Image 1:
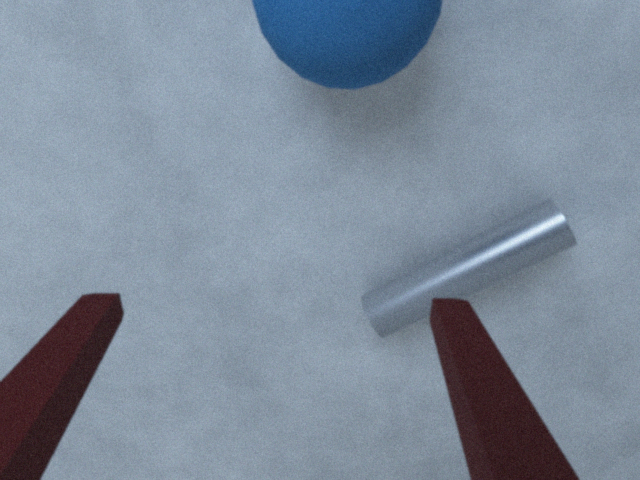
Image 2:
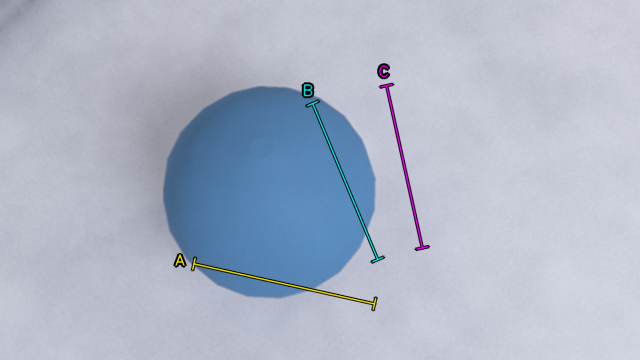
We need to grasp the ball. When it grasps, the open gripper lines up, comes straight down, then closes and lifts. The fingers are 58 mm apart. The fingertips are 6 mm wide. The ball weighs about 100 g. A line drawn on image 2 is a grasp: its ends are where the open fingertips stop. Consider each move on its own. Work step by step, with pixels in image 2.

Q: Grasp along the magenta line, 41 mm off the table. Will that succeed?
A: Open fingertips: (386, 85) and (422, 247)
Way in: clear.
Between the pads: nothing. They close 7 mm to the side of it.
Answer: No.

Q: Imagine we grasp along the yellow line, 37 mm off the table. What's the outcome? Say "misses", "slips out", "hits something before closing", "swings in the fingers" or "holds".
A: Open fingertips: (193, 263) and (374, 303)
Way in: a finger hits the ball at (190, 248).
Answer: hits something before closing
